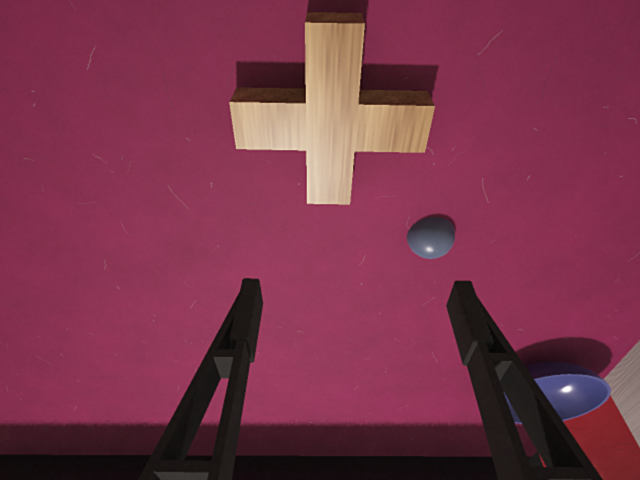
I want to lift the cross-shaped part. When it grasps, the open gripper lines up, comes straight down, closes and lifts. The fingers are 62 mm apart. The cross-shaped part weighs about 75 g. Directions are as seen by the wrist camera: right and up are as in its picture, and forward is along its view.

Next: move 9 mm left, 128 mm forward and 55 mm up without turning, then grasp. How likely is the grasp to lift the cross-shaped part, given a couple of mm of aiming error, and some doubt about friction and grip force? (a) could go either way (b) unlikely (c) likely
c

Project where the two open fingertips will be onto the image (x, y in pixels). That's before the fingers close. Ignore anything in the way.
(277, 182) and (371, 182)

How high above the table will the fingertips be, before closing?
18 mm
